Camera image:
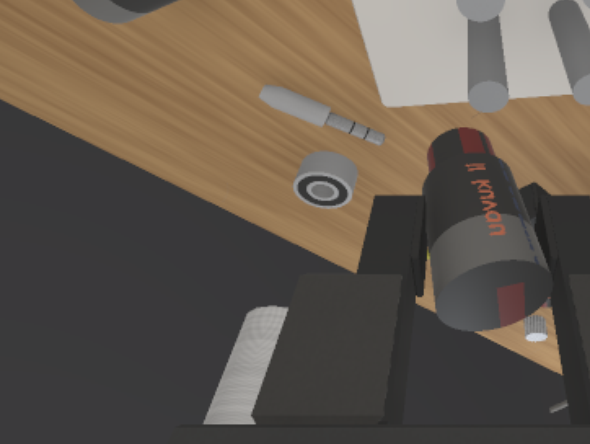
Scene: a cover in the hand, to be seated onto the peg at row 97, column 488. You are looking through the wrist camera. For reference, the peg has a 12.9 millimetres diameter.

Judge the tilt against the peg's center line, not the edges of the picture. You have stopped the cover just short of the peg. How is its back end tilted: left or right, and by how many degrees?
Right, 10°
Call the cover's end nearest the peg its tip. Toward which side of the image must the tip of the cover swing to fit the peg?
Right
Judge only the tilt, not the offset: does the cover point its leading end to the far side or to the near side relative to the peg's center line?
far side
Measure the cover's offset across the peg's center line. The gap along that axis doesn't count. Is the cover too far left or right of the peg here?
left
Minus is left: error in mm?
-9.3 mm
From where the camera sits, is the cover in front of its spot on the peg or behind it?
behind
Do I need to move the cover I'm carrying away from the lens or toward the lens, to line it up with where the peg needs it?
I need to move it toward the lens.
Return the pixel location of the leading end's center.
(459, 153)
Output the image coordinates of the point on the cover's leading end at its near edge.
(457, 127)
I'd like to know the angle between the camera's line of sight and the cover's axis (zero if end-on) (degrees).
42 degrees
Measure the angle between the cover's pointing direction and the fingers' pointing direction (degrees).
11 degrees
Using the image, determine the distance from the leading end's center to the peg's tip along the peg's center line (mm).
12.9 mm
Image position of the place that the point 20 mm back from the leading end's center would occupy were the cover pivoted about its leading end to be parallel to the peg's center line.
(458, 208)
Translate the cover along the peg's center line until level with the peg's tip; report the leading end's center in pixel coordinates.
(460, 124)
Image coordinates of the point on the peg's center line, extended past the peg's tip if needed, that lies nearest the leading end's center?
(490, 125)
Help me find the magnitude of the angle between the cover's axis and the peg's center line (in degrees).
12 degrees
